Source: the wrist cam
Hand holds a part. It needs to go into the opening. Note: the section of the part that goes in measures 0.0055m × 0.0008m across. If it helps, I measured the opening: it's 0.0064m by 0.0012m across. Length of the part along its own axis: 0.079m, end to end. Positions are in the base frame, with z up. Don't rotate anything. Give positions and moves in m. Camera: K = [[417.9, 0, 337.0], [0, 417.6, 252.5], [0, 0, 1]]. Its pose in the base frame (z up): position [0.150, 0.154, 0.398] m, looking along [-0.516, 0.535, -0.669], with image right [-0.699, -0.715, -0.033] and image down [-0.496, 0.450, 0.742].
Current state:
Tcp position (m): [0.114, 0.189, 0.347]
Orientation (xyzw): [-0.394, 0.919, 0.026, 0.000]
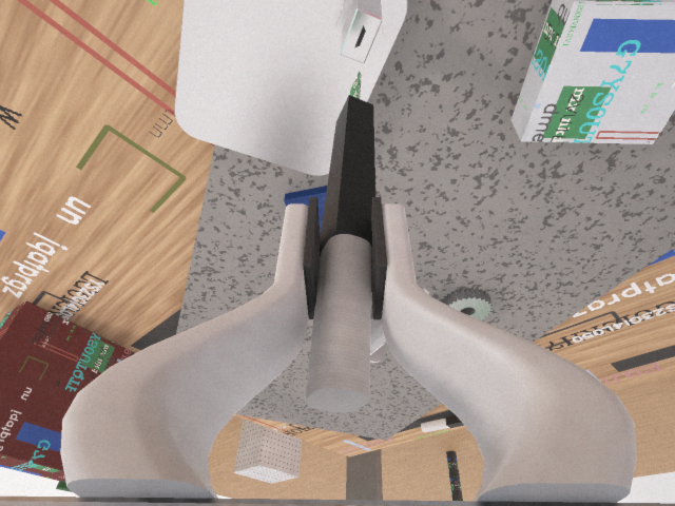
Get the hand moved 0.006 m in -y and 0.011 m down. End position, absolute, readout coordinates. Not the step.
[0.114, 0.183, 0.336]

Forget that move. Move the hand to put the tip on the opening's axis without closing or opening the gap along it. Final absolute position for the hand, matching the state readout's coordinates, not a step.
[0.116, 0.186, 0.347]
